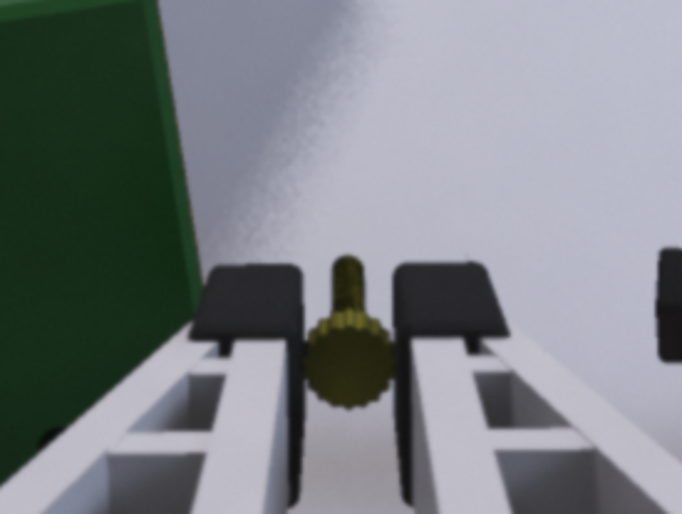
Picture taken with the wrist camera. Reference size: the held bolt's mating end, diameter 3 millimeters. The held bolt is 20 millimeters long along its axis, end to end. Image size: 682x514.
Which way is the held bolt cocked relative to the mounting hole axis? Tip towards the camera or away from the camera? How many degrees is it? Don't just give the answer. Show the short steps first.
Tip at [347, 269]
10 mm back along its center line: [348, 316]
If it were straight, that would be at [369, 308]
The difference has a component of 2.7 px away from the camera
At about 11.36 px/mm, that's 2.7 / 11.36 = 0.2 mm
Its back end leans asin(0.2 / 10) = 1° that way, so its tip points towards the camera
Answer: Towards, 1°
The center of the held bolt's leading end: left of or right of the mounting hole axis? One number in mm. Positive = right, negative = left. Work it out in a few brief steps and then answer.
Tip at [347, 269], mounting hole at [59, 448]
Gap along the axis ≈ 2.8 mm
Pushed straight in, it lands at [342, 259]
Its miss has a component of 322.0 px right
Scale that way ≈ 11.27 px/mm
Offset = 322.0 / 11.27 = 28.6 mm
Answer: 28.6
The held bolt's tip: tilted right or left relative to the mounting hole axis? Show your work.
Tip at [347, 269]
10 mm back along its center line: [348, 316]
If it were straight, that would be at [369, 308]
The difference has a component of 22.4 px left
At about 12.17 px/mm, that's 22.4 / 12.17 = 1.8 mm
Its back end leans asin(1.8 / 10) = 10° that way, so its tip points right
Answer: Right
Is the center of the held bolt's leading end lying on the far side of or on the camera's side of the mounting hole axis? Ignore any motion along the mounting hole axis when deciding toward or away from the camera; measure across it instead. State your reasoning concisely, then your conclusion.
Tip at [347, 269], mounting hole at [59, 448]
Gap along the axis ≈ 2.8 mm
Pushed straight in, it lands at [342, 259]
Its miss has a component of 108.6 px towards the camera
Scale that way ≈ 10.43 px/mm
Offset = 108.6 / 10.43 = 10.4 mm
Answer: Camera's side
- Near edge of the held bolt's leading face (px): [344, 253]
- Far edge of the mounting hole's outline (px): [64, 467]
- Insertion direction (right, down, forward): [-0.16, -0.28, 0.95]
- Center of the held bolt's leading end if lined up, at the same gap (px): [59, 462]
